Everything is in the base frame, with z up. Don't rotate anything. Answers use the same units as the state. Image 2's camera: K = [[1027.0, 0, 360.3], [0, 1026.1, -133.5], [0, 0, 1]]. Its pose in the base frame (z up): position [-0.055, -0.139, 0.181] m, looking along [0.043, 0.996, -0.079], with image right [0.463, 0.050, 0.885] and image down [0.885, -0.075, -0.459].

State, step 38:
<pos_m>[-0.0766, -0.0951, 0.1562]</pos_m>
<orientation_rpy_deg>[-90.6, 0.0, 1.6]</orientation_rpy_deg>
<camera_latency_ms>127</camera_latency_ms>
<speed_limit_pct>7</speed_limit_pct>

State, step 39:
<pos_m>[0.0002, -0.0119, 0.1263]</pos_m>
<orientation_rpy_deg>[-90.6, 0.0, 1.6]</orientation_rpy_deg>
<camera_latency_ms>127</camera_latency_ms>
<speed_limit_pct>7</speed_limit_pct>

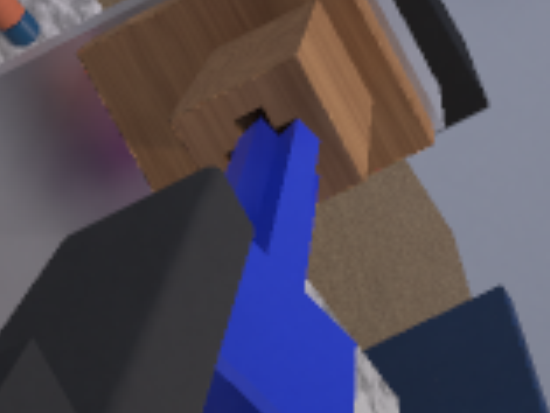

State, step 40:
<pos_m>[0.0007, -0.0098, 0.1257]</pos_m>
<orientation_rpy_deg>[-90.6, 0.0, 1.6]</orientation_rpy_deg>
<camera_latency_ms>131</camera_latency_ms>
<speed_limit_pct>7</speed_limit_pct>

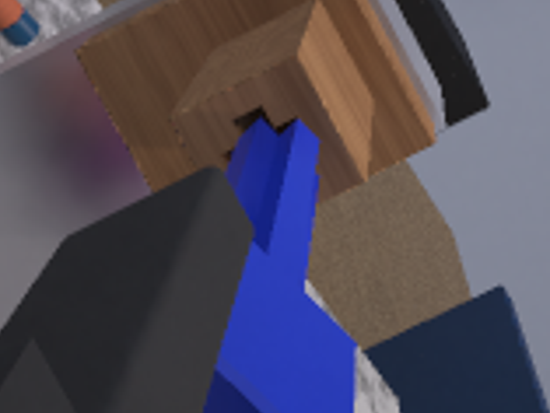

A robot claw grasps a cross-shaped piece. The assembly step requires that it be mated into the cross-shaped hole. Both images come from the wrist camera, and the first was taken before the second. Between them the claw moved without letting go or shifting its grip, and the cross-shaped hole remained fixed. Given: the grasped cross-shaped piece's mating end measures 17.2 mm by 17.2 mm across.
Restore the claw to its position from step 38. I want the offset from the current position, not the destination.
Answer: [-0.0773, -0.0853, 0.0305]

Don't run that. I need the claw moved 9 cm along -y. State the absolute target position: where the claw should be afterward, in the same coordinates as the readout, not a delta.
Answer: [0.0007, -0.0998, 0.1257]

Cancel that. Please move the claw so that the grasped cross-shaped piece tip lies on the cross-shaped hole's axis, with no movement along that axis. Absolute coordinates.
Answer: [-0.0014, -0.0099, 0.1239]
